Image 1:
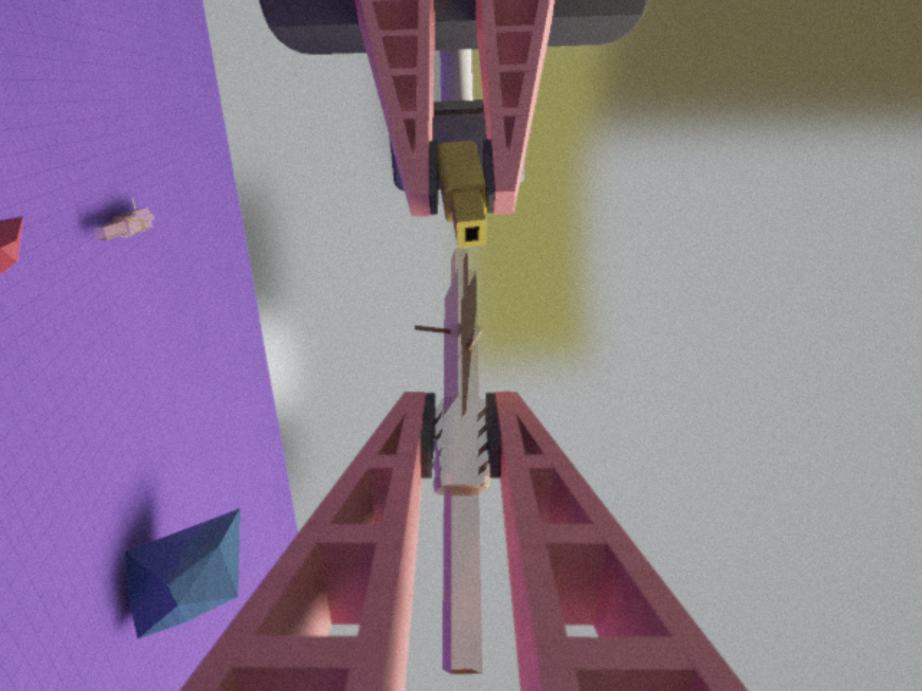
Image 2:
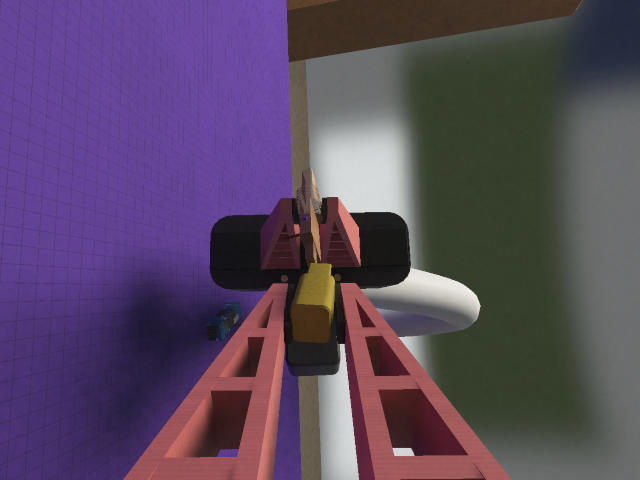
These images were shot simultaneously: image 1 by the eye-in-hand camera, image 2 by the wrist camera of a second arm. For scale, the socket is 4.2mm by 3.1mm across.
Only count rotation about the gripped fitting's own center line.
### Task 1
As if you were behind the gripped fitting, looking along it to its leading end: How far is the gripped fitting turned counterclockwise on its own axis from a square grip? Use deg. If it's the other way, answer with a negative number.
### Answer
-14.6
